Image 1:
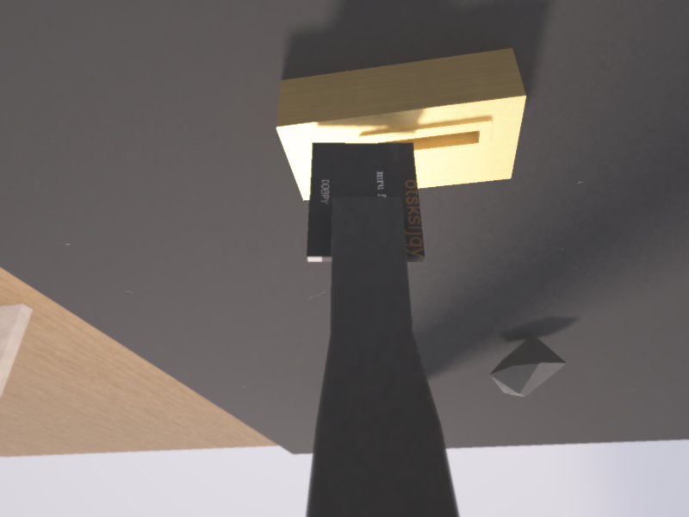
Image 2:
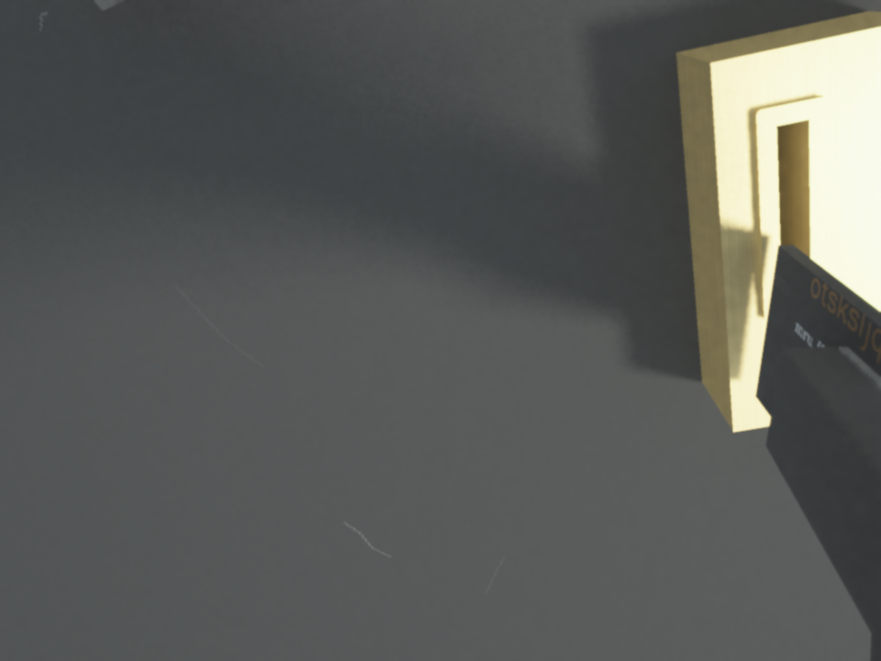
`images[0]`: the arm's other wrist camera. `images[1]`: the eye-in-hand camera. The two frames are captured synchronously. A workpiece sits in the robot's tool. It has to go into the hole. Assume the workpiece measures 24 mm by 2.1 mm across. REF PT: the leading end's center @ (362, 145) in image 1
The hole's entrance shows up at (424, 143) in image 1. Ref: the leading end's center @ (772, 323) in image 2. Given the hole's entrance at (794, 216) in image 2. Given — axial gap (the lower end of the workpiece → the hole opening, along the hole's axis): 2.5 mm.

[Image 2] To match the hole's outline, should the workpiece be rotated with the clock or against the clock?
against
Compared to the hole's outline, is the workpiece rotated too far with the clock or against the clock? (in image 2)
with
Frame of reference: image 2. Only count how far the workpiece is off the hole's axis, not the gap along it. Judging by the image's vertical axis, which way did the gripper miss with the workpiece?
Down
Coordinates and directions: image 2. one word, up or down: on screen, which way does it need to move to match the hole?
up
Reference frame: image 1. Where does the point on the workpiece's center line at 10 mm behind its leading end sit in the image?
(363, 177)
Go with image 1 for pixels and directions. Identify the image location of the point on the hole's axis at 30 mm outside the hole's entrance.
(436, 246)
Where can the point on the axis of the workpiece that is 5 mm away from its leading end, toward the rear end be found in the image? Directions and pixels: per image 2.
(786, 337)
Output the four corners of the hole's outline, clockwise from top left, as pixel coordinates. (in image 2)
(776, 125), (809, 119), (811, 298), (781, 303)
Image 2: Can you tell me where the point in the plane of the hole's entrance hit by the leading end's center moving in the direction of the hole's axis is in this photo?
(766, 316)
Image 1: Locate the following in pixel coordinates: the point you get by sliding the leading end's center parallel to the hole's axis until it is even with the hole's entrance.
(362, 137)
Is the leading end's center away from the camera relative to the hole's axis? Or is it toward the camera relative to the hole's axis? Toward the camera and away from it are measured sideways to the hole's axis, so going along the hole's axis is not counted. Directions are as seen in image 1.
toward
